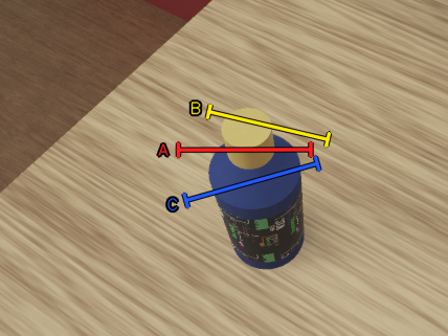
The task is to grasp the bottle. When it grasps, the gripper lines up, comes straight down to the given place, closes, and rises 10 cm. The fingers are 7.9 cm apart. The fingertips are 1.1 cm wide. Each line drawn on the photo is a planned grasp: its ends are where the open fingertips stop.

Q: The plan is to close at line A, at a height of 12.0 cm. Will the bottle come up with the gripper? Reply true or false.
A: true
